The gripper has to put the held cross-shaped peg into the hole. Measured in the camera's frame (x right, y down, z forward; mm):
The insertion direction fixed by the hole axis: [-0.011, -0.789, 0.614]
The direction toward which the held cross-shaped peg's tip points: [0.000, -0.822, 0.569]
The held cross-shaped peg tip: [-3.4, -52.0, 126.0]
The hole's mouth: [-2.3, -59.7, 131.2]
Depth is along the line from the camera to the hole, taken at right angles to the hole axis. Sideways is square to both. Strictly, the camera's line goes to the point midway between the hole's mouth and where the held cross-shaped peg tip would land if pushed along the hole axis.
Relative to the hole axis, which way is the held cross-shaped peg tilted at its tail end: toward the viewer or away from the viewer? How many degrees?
3° away

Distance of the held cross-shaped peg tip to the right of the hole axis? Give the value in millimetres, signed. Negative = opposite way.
-1.1

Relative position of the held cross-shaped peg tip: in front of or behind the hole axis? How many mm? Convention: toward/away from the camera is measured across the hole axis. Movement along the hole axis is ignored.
0.7 mm behind
